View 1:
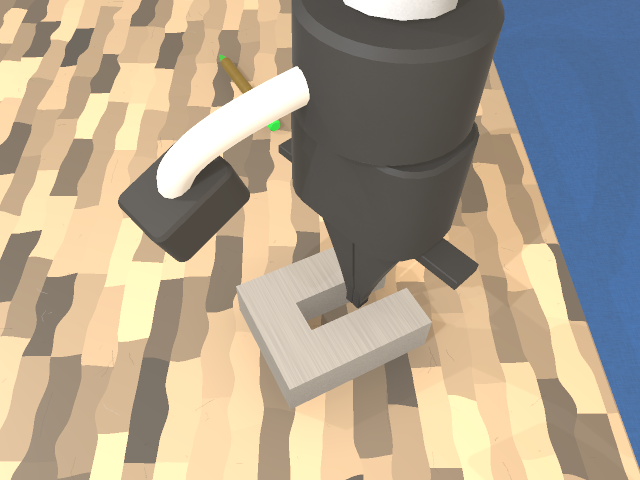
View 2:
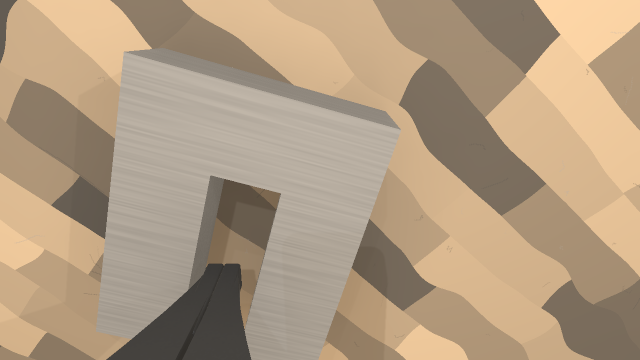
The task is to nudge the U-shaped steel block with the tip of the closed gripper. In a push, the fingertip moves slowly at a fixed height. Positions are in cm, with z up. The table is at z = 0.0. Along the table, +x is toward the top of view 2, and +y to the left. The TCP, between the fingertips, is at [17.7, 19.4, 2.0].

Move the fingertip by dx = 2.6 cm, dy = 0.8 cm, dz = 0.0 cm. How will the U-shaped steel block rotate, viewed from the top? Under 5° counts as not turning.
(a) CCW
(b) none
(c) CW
c
